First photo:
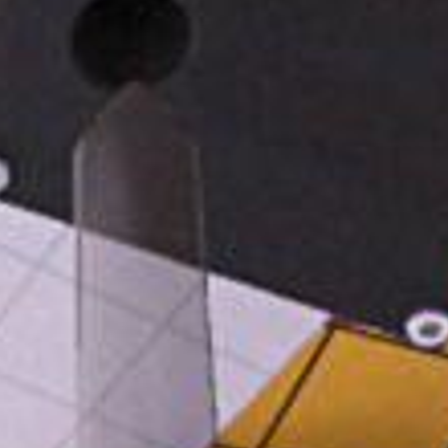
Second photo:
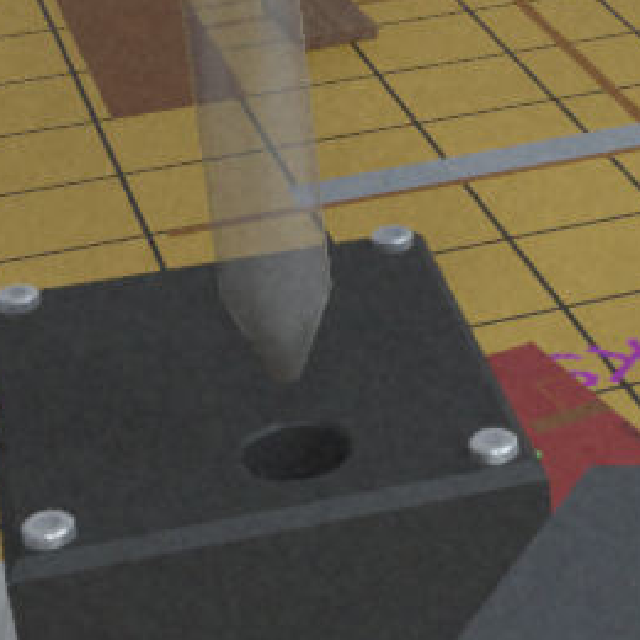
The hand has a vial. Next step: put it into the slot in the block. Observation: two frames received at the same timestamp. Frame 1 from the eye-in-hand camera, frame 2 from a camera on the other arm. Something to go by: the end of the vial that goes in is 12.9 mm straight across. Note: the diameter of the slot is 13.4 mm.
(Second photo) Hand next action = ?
It's lined up and straight, so slide it straight in.
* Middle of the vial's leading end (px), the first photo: (134, 94)
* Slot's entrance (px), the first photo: (132, 41)
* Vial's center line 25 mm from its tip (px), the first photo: (139, 239)
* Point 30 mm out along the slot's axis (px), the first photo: (139, 205)
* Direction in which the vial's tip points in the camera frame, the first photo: [0.00, -0.75, 0.66]
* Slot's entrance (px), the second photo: (295, 449)
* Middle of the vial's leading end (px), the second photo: (286, 375)
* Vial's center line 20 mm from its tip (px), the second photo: (268, 226)
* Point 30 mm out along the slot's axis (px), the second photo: (268, 229)
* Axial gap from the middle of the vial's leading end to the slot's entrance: 10.4 mm
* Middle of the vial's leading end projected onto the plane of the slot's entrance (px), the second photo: (296, 449)
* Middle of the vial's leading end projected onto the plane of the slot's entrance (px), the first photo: (132, 41)
